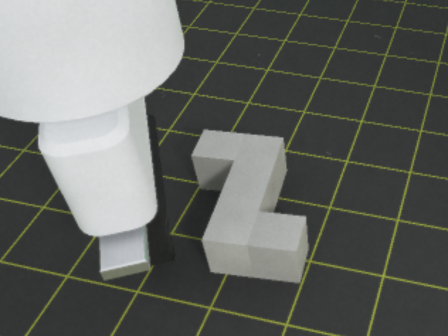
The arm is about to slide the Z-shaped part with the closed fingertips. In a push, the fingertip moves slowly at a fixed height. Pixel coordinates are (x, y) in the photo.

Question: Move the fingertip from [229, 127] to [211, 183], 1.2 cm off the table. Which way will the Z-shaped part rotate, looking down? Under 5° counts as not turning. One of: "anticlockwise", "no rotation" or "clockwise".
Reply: anticlockwise
